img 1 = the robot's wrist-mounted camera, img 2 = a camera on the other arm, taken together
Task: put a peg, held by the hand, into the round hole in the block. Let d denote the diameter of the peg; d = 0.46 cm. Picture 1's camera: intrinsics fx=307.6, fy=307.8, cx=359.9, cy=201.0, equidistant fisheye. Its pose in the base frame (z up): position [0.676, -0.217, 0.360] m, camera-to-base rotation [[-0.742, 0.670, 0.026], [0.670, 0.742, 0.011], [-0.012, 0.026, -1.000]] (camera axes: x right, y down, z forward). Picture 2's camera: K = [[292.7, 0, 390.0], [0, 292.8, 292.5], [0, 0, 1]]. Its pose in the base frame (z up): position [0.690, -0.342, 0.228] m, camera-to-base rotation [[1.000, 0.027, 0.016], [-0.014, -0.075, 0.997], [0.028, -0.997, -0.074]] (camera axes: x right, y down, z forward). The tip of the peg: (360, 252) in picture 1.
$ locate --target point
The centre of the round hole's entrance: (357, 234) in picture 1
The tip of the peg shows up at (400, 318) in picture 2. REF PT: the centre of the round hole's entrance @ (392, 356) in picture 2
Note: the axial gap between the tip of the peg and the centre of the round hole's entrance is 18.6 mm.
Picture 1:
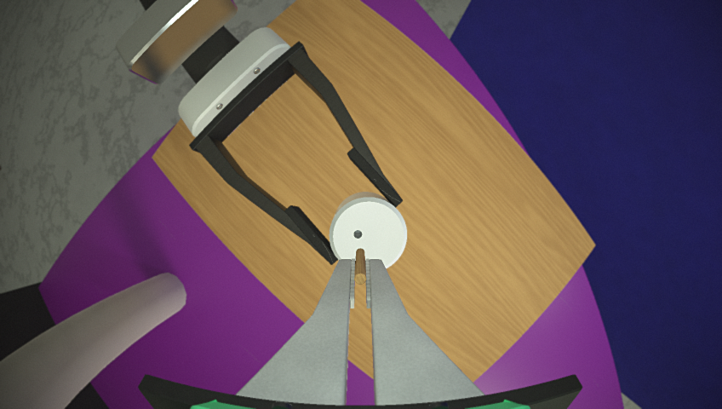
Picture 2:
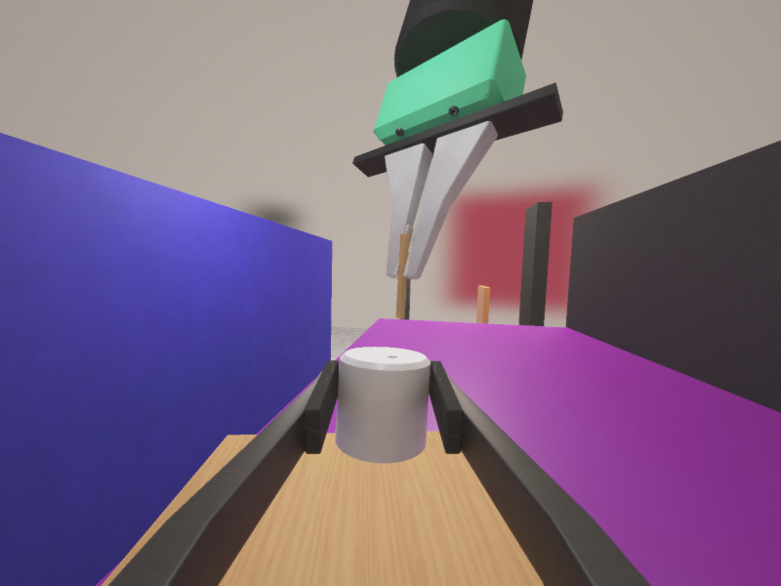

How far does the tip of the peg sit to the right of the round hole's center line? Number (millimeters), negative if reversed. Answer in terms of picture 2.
3
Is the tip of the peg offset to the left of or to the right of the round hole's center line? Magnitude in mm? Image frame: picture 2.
Right, 3 mm
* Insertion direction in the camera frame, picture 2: [-0.06, 1.00, -0.01]
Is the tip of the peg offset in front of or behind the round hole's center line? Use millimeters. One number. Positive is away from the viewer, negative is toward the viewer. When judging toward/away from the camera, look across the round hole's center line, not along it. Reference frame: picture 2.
5
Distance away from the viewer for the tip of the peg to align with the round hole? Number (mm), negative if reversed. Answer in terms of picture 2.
-5
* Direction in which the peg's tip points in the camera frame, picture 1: [0.00, -0.08, 1.00]
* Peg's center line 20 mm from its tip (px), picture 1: (360, 263)
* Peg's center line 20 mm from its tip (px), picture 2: (402, 278)
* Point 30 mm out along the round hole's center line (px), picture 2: (396, 295)
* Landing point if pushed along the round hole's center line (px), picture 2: (398, 355)
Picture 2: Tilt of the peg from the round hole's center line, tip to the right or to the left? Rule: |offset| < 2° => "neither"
neither
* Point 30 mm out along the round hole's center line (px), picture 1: (358, 247)
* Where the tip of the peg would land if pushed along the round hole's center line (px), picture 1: (359, 243)
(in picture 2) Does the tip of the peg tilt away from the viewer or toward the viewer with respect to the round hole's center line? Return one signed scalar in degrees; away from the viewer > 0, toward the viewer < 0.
2
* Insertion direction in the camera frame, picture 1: [-0.02, -0.11, 0.99]
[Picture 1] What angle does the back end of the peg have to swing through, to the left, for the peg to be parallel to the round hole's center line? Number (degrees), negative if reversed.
-1
